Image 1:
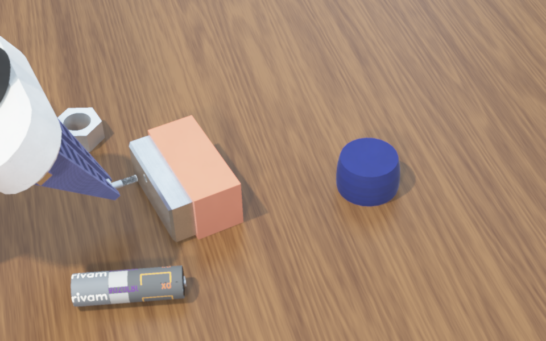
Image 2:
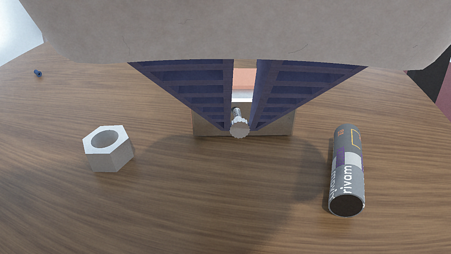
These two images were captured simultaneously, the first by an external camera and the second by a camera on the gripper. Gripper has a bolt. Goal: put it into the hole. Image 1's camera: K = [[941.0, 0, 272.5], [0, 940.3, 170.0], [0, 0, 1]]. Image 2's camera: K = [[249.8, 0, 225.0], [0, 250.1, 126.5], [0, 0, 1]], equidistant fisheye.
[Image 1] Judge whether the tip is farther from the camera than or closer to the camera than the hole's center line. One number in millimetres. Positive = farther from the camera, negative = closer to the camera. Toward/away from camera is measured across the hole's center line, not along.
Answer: -3.1
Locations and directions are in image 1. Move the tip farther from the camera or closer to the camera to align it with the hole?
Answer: farther
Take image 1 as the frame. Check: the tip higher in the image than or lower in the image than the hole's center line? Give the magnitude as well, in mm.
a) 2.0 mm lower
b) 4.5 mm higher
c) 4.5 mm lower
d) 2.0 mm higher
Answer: d
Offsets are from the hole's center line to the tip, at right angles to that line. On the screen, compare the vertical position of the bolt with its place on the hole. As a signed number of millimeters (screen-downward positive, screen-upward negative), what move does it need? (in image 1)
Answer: +2.0 mm
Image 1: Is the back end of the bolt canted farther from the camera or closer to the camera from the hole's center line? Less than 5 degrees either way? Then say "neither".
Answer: neither
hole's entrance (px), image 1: (145, 177)
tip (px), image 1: (136, 178)
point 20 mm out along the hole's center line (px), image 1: (118, 187)
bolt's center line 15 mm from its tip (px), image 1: (115, 185)
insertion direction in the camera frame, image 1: [0.89, -0.33, 0.32]
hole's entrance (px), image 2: (234, 110)
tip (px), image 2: (236, 110)
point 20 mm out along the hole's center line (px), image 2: (236, 127)
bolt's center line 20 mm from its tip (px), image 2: (239, 127)
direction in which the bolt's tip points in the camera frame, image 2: [-0.04, -0.54, 0.84]
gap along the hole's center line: 6.4 mm
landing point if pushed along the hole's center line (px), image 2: (236, 106)
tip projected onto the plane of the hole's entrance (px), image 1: (145, 174)
